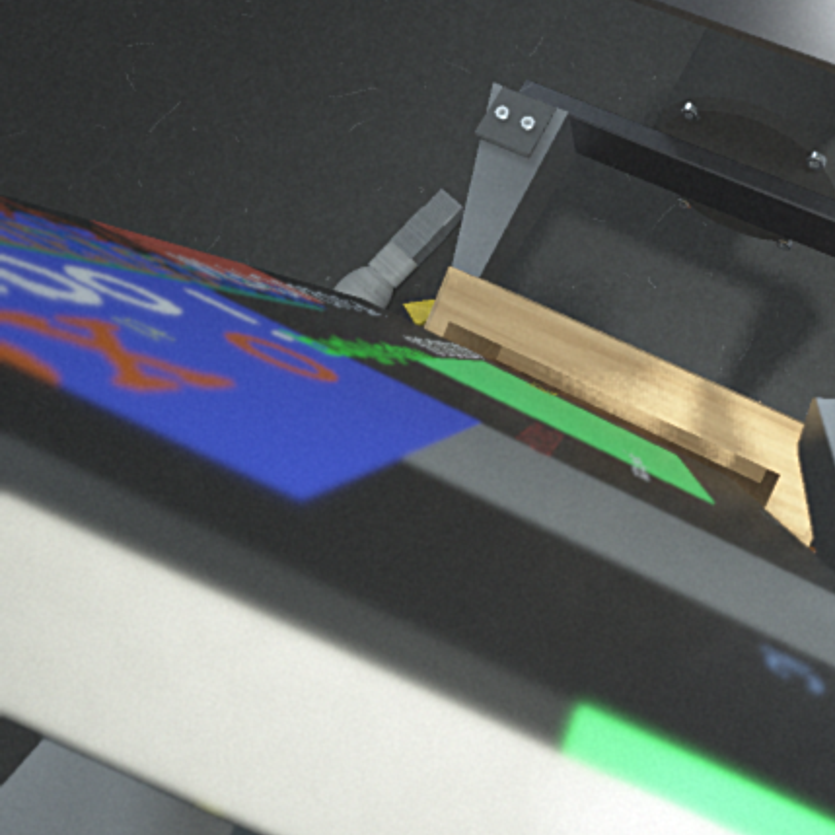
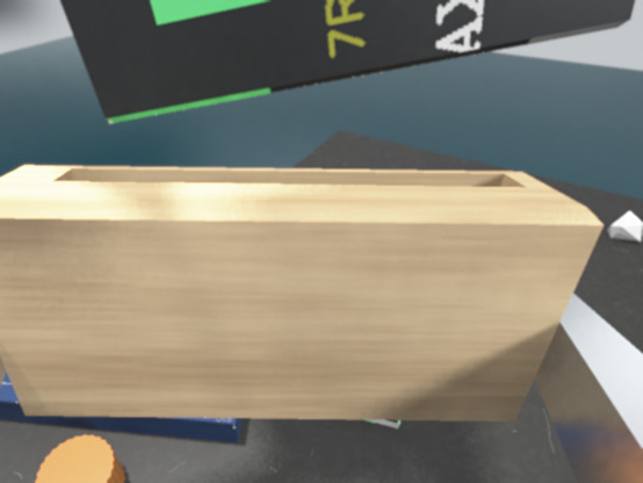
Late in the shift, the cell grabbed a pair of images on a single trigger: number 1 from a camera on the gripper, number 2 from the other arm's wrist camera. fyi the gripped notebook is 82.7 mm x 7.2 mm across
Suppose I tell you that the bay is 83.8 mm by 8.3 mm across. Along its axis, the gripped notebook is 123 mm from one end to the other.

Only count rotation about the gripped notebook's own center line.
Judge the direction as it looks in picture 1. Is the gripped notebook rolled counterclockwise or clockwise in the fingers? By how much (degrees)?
Clockwise, 25°

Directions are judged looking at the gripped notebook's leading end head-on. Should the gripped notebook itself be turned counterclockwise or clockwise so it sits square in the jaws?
Clockwise

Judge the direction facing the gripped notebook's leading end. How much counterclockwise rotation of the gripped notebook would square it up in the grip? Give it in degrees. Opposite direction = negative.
-25

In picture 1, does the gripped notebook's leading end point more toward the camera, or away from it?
Away
